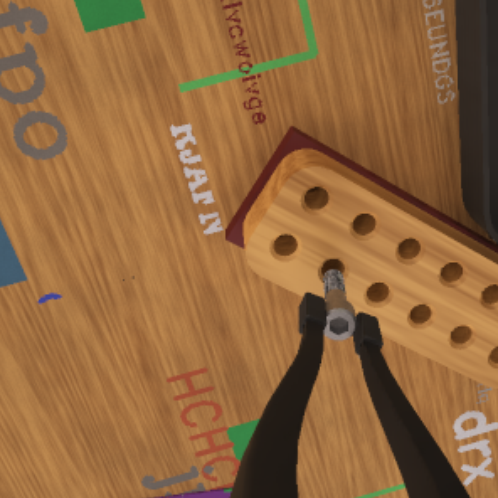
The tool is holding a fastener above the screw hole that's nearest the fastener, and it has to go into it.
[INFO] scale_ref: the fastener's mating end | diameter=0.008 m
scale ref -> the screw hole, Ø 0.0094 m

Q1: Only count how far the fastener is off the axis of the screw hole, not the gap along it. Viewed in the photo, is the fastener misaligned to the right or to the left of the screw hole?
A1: Left
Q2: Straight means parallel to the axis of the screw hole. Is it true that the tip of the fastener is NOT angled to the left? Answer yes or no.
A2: yes
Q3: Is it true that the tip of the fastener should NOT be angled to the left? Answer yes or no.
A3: no
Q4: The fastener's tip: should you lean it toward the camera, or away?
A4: toward
